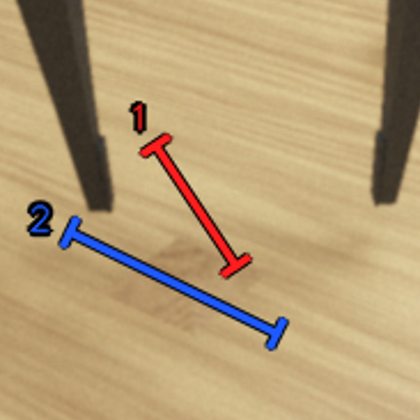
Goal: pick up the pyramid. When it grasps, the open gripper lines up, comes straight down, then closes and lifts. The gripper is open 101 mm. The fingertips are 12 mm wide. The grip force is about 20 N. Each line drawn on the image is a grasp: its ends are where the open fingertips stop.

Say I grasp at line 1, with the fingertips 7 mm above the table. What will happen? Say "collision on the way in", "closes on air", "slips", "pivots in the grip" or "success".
collision on the way in
